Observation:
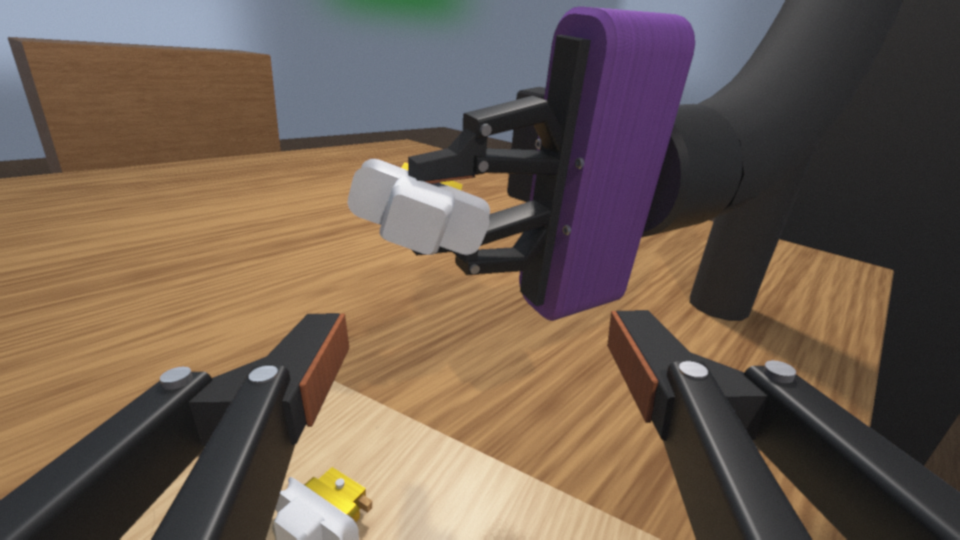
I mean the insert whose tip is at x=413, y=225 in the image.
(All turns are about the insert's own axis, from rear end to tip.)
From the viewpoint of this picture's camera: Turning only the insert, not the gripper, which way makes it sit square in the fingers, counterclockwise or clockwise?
Counterclockwise
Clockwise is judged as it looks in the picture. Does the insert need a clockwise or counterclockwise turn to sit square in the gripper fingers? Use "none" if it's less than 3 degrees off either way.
Counterclockwise
